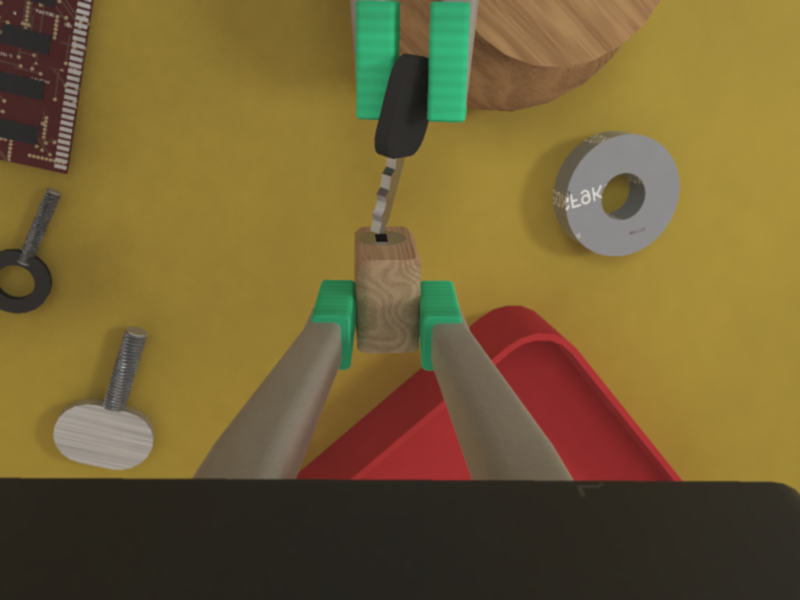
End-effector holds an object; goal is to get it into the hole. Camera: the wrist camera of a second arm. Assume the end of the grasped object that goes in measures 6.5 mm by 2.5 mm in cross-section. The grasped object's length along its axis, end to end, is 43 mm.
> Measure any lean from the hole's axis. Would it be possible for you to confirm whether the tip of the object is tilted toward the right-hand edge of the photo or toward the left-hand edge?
It is tilted toward the left-hand edge.

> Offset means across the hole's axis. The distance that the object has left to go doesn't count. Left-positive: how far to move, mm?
-1.3 mm
